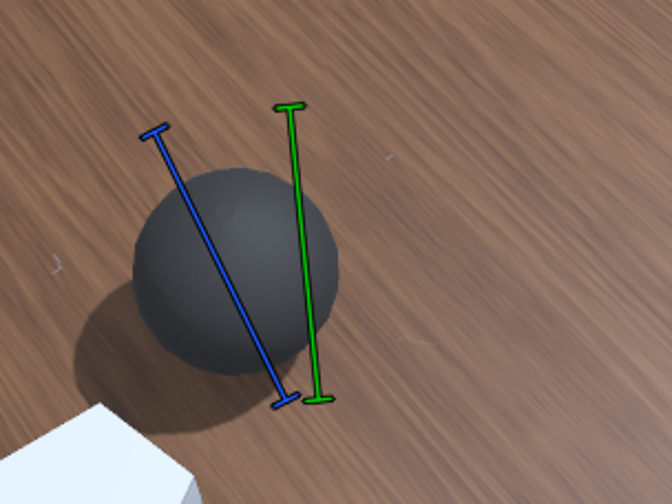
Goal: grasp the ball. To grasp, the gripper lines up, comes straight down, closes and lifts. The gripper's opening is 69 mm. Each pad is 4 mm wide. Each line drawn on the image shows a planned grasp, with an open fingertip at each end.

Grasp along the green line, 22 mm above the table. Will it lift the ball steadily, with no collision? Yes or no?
No
